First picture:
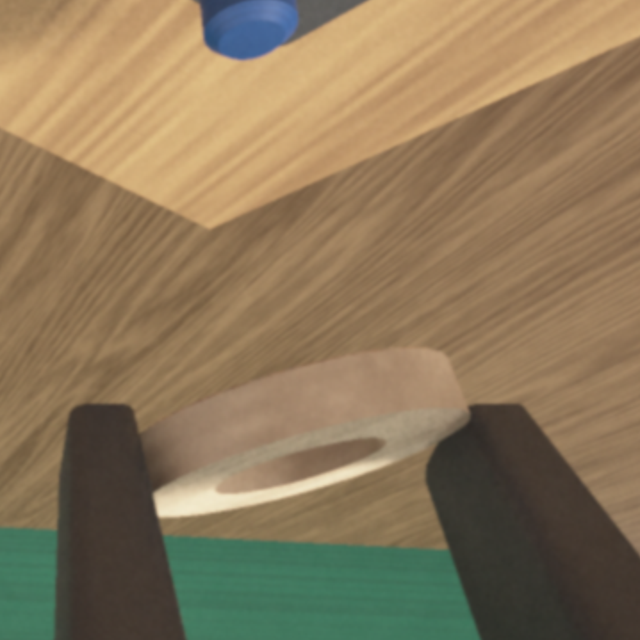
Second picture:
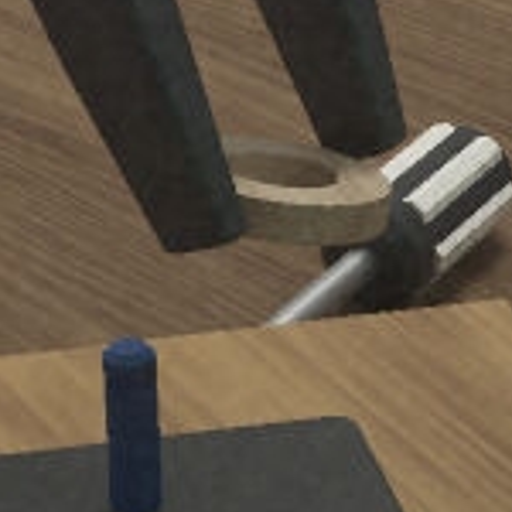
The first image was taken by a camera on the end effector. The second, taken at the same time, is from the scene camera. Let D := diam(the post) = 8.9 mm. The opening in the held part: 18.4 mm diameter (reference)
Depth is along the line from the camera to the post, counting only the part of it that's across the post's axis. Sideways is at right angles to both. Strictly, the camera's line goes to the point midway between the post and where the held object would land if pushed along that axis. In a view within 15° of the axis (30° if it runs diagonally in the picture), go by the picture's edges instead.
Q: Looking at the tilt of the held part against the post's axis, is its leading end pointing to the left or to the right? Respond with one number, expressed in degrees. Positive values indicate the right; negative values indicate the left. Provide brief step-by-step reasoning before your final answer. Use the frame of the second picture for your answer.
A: Leading end at (275, 209)
10 mm back along its center line: (283, 149)
If it were straight, that would be at (273, 152)
The difference has a component of 10.2 px to the right
At about 6.38 px/mm, that's 10.2 / 6.38 = 1.6 mm
Its rear end leans asin(1.6 / 10) = 9° that way, so its leading end points to the left
Answer: -9

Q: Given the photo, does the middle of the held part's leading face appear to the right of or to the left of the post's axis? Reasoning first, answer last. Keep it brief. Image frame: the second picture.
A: Leading end at (275, 209), post at (128, 346)
Gap along the axis ≈ 29.6 mm
Pushed straight on, it lands at (280, 374)
Its miss has a component of 150.5 px to the right
Scale that way ≈ 6.12 px/mm
Offset = 150.5 / 6.12 = 24.6 mm
Answer: Right

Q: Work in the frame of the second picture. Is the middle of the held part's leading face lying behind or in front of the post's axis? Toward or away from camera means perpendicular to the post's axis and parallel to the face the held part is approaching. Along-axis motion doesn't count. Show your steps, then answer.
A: The second picture: leading end at (275, 209), post at (128, 346)
The first picture: leading end at (279, 411), post at (251, 40)
Let g be the gap along the axis, d the offset away from the second picture's camera, and s the offset to the right in the second picture
s ≈ 24.6 mm
In the second picture it looks 20.6 mm out along the axis: 0.88 g + 0.48 d - 0.01 s = 20.6
In the first picture it looks -1.4 mm across the axis (right is positive): 0.94 d + 0.34 s = -1.4
Solving: g = 29.4 mm, d = -10.4 mm
Answer: In front

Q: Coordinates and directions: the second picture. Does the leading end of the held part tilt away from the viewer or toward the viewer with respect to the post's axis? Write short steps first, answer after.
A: If it were straight, the held part would be seen about 64° from end-on
It's seen about 73° from end-on
Its rear end leans 73 - 64 = 9° away from the viewer, so its leading end points toward the viewer
Answer: Toward
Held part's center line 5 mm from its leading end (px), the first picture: (294, 453)
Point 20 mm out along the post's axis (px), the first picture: (272, 222)
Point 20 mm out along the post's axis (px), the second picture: (123, 238)
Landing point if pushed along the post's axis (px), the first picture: (253, 176)
